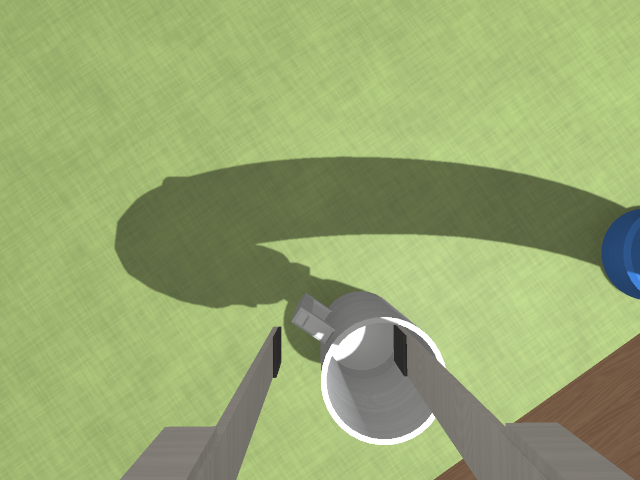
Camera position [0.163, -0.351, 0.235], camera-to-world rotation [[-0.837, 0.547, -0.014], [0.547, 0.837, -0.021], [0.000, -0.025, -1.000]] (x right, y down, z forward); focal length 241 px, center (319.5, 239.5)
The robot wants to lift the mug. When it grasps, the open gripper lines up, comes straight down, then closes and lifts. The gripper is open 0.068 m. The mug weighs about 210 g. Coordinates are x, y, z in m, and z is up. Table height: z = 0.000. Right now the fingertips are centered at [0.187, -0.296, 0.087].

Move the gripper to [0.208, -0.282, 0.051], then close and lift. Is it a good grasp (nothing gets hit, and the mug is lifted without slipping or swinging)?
Yes.
